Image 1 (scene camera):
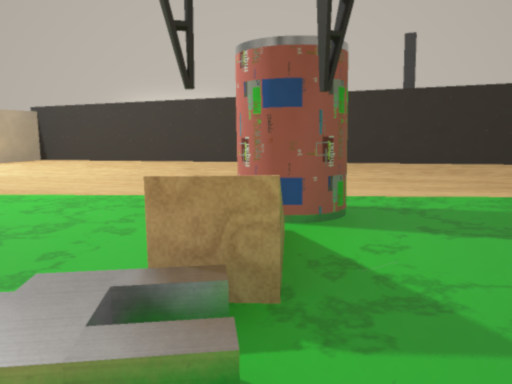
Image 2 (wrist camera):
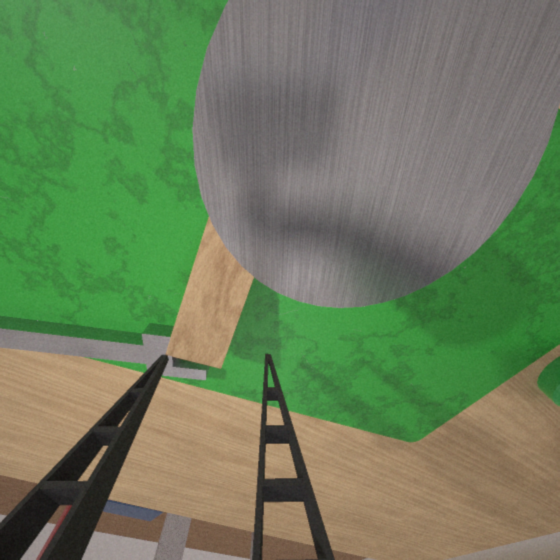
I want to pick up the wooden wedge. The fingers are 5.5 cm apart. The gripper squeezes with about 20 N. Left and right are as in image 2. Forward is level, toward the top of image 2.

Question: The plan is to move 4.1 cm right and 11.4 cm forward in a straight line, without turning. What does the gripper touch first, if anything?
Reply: The can
